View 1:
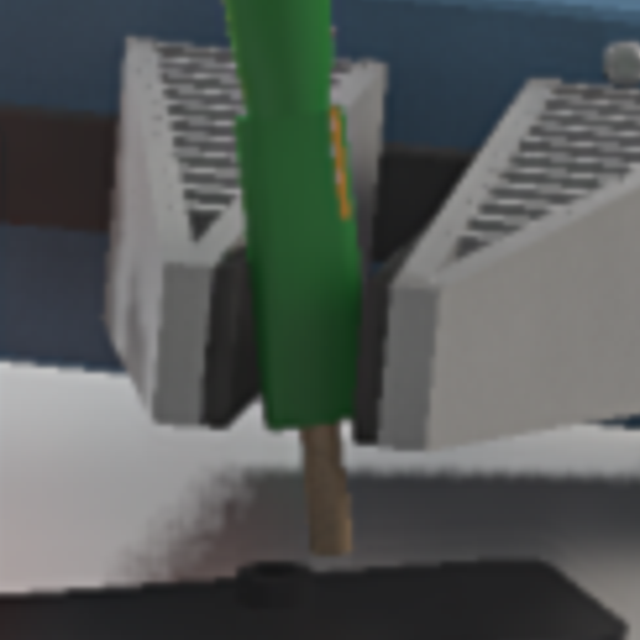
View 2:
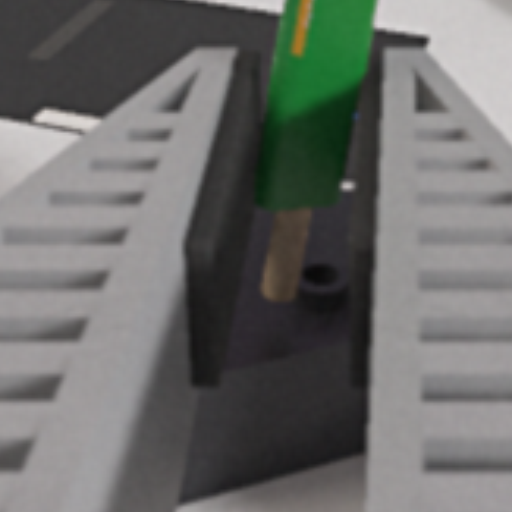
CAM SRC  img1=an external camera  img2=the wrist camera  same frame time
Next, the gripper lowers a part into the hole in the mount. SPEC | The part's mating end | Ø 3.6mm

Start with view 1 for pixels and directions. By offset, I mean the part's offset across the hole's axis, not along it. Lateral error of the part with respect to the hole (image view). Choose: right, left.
Right
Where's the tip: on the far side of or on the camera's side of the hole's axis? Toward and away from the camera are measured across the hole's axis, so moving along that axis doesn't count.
far side
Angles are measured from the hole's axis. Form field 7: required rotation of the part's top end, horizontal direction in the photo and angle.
Right, 6°
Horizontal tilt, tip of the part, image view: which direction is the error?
Right
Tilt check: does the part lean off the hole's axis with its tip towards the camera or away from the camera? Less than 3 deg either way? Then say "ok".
ok
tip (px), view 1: (332, 551)
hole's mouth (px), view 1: (274, 570)
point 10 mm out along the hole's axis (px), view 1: (276, 454)
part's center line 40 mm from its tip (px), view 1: (287, 94)
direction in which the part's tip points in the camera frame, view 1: [0.09, 0.99, 0.04]
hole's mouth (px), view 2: (320, 274)
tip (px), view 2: (279, 291)
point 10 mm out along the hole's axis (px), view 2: (325, 193)
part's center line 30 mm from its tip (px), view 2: (325, 34)
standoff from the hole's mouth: 0.7 mm
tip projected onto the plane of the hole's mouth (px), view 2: (278, 297)
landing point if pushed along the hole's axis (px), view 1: (332, 559)
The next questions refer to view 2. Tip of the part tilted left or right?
Left
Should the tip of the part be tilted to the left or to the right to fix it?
The tip should be tilted to the right.
